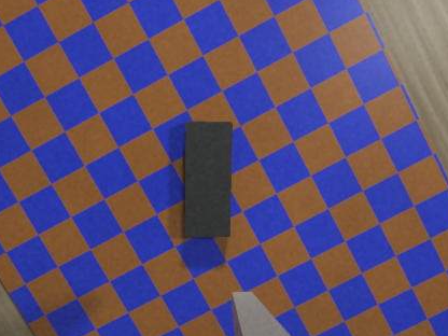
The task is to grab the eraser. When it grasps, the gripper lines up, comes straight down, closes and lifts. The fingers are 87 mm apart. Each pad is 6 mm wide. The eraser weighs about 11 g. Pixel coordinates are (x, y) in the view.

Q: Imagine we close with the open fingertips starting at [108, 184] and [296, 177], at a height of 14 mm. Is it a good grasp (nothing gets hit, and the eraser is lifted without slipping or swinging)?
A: No
